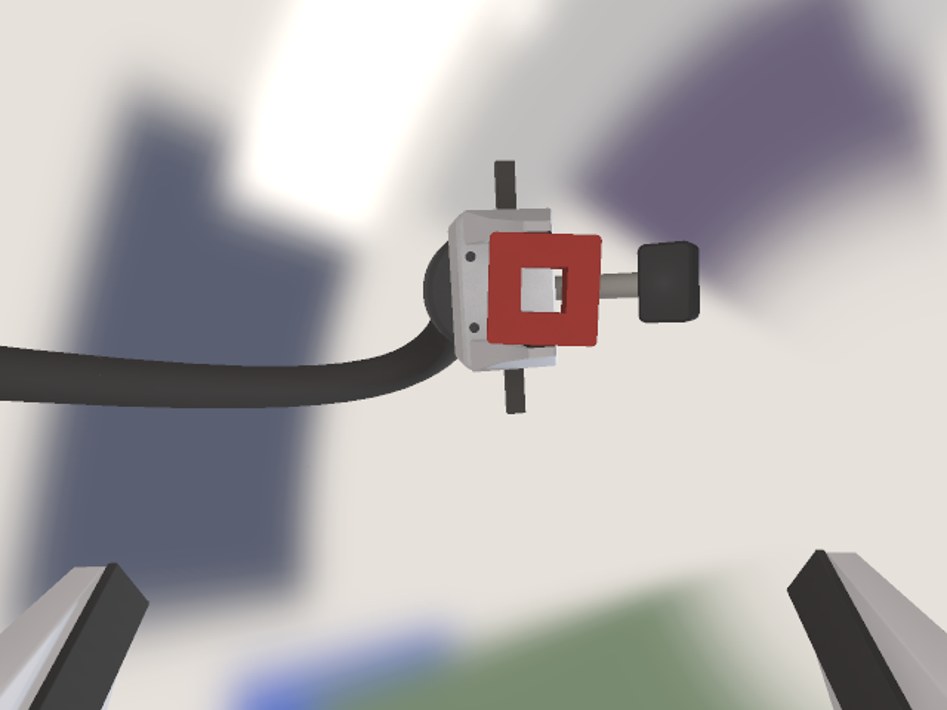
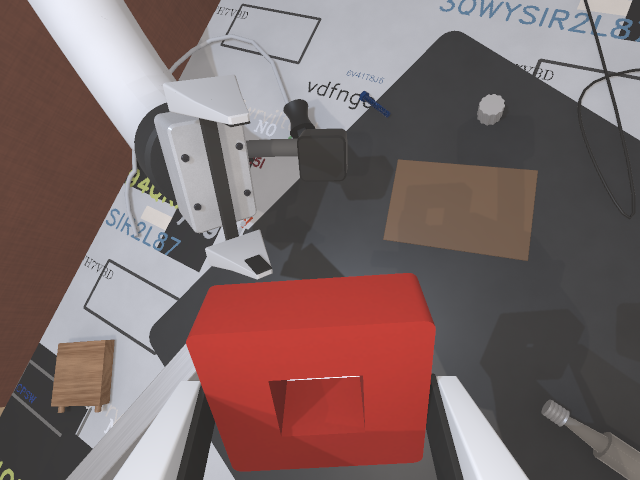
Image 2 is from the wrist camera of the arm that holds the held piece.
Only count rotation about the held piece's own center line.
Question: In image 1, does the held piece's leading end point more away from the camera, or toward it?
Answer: Toward
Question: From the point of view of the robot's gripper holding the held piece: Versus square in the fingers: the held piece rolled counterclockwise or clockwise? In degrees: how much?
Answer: 5° counterclockwise
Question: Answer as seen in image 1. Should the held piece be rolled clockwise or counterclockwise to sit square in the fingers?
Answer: Counterclockwise
